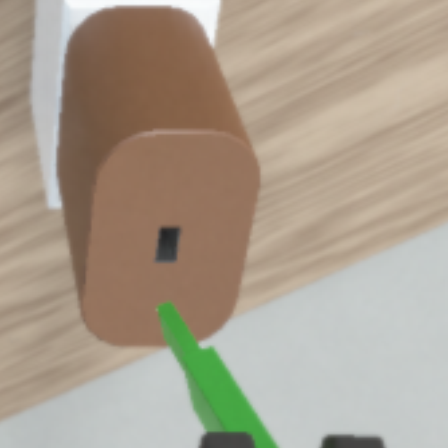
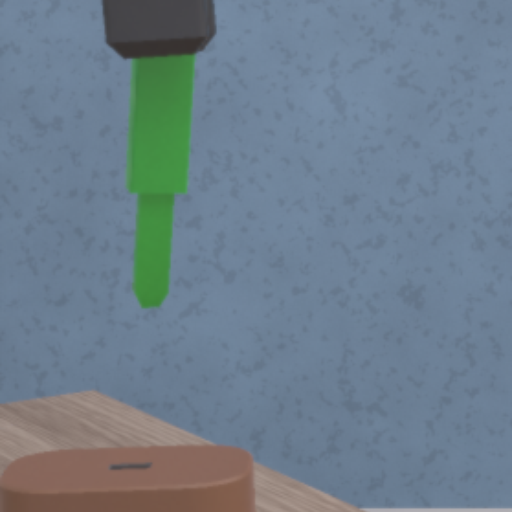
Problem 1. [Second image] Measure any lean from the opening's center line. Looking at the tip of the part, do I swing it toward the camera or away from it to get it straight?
Toward
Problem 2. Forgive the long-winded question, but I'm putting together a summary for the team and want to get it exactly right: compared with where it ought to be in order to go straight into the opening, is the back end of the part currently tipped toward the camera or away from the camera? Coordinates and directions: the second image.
Toward
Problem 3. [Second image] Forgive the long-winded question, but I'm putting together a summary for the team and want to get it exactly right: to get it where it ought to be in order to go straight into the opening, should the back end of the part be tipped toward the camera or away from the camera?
Away
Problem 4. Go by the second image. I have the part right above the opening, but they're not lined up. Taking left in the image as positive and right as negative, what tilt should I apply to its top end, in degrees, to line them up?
5.7°
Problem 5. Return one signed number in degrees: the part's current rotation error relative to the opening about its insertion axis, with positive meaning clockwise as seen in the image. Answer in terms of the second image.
-18.1
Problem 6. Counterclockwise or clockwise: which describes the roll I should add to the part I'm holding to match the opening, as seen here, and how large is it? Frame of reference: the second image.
Clockwise, 18.1°.
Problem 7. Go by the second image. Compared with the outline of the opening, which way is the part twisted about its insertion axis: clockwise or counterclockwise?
It's twisted counterclockwise.
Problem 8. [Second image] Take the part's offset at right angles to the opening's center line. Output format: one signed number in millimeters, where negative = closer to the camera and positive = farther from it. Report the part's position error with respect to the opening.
3.4
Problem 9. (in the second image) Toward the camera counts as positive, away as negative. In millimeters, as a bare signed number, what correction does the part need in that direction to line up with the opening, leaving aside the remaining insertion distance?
3.4
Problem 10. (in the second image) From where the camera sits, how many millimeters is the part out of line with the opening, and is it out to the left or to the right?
3.3 mm, to the right
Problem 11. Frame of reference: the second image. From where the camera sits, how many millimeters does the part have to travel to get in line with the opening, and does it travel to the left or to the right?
3.3 mm, to the left
